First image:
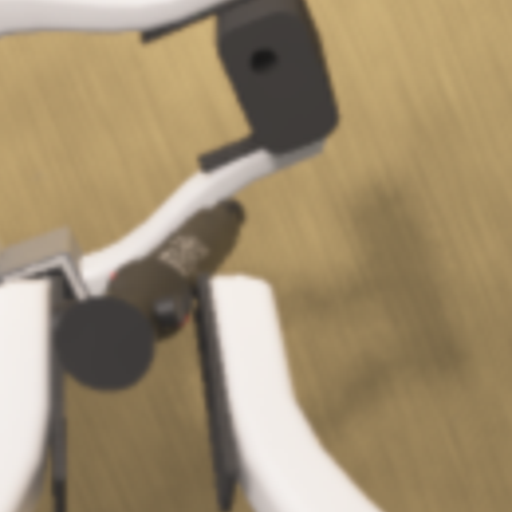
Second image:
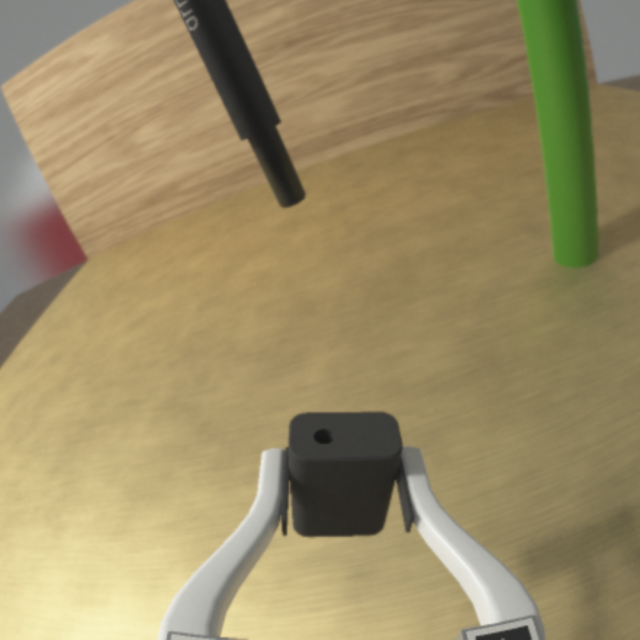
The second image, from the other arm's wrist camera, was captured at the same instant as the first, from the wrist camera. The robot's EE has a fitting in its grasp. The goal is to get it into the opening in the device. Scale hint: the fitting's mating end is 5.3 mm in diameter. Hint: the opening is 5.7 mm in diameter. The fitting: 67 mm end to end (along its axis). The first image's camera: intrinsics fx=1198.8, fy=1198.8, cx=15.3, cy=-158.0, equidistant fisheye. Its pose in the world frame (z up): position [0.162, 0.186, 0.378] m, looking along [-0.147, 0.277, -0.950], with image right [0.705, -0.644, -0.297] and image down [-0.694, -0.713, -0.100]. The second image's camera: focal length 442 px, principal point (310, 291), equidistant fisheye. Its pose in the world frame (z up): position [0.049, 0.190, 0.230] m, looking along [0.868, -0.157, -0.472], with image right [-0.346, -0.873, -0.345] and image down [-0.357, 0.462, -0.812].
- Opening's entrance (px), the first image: (264, 62)
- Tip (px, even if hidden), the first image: (228, 215)
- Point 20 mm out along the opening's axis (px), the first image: (269, 105)
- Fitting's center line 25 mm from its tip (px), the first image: (195, 250)
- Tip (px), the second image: (293, 201)
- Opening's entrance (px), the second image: (324, 436)
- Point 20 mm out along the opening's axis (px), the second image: (325, 380)
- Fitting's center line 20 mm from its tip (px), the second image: (245, 97)
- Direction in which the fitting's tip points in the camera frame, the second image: [0.38, 0.79, 0.49]
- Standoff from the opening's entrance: 66.0 mm
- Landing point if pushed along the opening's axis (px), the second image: (298, 453)
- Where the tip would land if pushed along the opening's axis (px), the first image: (222, 44)
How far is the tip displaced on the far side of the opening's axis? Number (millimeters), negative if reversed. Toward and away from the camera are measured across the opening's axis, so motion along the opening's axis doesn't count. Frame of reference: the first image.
-4.6
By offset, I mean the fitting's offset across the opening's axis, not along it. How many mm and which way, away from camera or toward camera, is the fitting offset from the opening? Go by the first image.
4.6 mm toward the camera.
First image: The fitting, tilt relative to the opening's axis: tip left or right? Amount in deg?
Right, 9°
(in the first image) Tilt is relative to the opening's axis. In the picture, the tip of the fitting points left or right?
right
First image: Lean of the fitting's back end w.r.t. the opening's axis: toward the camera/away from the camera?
Toward
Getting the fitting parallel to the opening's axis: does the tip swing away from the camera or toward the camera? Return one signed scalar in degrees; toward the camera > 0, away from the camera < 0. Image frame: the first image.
21
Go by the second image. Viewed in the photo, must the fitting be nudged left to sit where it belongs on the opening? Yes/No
No
